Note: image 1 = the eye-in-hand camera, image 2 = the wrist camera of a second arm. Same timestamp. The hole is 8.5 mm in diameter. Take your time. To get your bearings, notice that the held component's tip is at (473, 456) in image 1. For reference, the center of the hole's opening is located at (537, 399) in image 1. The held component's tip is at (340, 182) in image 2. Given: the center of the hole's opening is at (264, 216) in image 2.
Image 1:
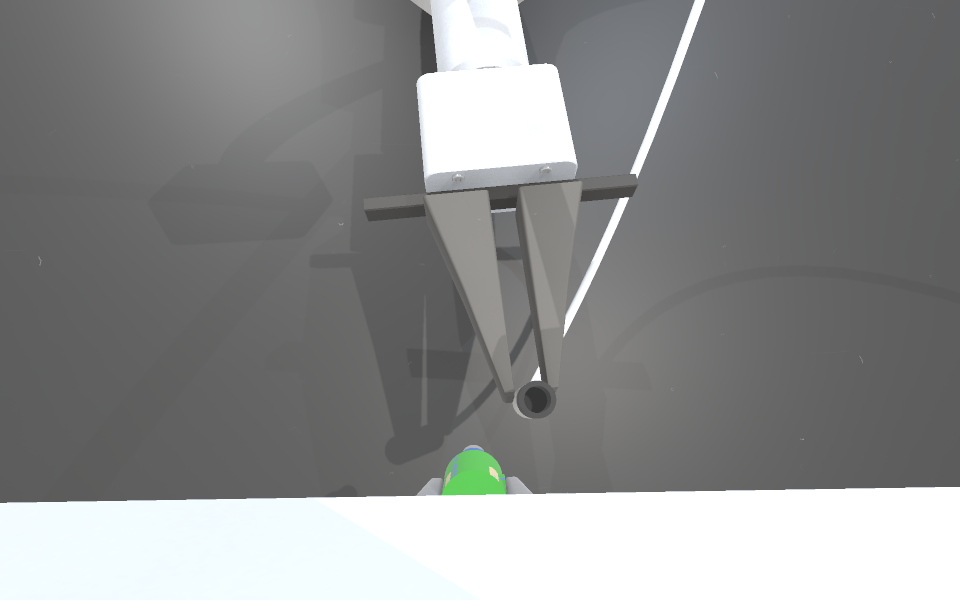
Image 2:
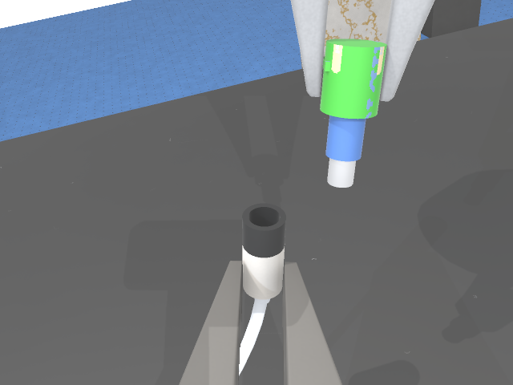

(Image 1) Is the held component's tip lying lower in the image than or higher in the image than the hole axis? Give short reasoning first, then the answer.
Tip at (473, 456), hole at (537, 399)
Gap along the axis ≈ 1.1 mm
Pushed straight in, it lands at (473, 456)
Its miss has a component of 57.2 px down in the image
Scale that way ≈ 3.32 px/mm
Offset = 57.2 / 3.32 = 17.2 mm
=> Lower
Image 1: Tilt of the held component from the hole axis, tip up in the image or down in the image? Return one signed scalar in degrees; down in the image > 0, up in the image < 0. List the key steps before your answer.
Tip at (473, 456)
30 mm back along its center line: (473, 490)
If it were straight, that would be at (474, 465)
The difference has a component of 25.1 px down in the image
At about 4.21 px/mm, that's 25.1 / 4.21 = 6.0 mm
Its back end leans asin(6.0 / 30) = 12° that way, so its tip points up in the image
=> -12
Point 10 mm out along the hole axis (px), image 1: (541, 398)
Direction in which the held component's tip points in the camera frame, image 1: [-0.01, 0.01, 1.00]
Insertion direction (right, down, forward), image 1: [-0.02, 0.21, 0.98]
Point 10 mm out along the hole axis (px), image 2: (264, 185)
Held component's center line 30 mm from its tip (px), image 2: (352, 78)
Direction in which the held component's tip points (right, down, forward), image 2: [-0.04, 0.91, 0.41]
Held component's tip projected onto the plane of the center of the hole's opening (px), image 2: (339, 185)
